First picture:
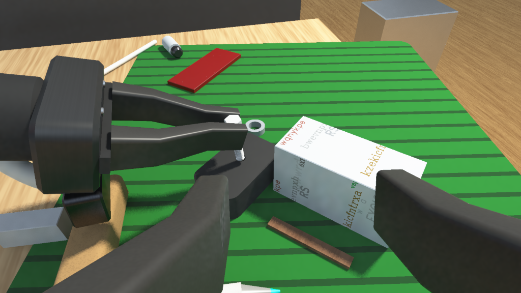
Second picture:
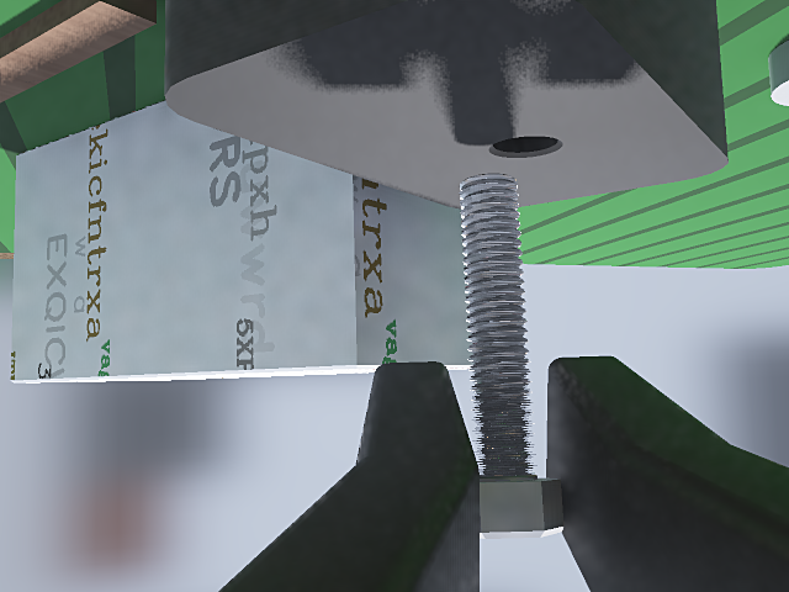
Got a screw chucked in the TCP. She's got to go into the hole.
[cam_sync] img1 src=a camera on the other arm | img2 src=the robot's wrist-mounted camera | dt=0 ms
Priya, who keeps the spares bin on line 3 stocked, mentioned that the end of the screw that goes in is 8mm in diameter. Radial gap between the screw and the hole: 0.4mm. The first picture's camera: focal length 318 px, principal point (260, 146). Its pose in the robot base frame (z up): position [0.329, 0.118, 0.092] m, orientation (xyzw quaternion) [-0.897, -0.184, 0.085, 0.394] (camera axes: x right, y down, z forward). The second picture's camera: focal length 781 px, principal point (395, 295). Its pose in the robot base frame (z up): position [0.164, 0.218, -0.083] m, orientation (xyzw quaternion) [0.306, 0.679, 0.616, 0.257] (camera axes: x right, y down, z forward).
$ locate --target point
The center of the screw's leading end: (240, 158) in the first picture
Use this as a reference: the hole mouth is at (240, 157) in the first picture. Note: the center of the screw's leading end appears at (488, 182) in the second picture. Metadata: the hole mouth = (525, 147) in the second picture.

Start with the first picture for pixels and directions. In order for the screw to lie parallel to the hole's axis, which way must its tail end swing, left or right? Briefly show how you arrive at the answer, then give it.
Leading end at (240, 158)
30 mm back along its center line: (235, 133)
If it were straight, that would be at (238, 132)
The difference has a component of 3.2 px left
At about 1.2 px/mm, that's 3.2 / 1.2 = 2.7 mm
Its tail end leans asin(2.7 / 30) = 5° that way, so its leading end points right
Answer: Right
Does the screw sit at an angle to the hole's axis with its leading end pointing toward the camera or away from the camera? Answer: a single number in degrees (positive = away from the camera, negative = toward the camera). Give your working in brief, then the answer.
If it were straight, the screw would be seen about 46° from end-on
It's seen about 45° from end-on
Its tail end leans 46 - 45 = 1° toward the camera, so its leading end points away from the camera
Answer: 1
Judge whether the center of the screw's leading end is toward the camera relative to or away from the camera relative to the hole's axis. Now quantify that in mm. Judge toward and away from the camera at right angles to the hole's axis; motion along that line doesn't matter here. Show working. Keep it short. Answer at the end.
The first picture: leading end at (240, 158), hole at (240, 157)
The second picture: leading end at (488, 182), hole at (525, 147)
Let g be the gap along the axis, d the offset away from the first picture's camera, and s the offset to the right in the first picture
s ≈ -0.1 mm
In the first picture it looks -0.3 mm out along the axis: 0.71 g + 0.7 d = -0.3
In the second picture it looks -5.2 mm across the axis (right is positive): 0.91 d - 0.41 s = -5.2
Solving: g = 5.3 mm, d = -5.8 mm
Answer: 5.8 mm toward
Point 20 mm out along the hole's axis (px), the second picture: (532, 293)
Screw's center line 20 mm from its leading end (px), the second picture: (497, 330)
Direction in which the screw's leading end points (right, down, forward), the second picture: [-0.03, -0.98, 0.20]
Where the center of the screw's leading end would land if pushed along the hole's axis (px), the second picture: (486, 145)
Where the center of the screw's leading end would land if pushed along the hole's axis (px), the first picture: (240, 162)
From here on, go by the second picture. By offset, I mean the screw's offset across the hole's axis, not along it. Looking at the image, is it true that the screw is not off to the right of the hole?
Yes
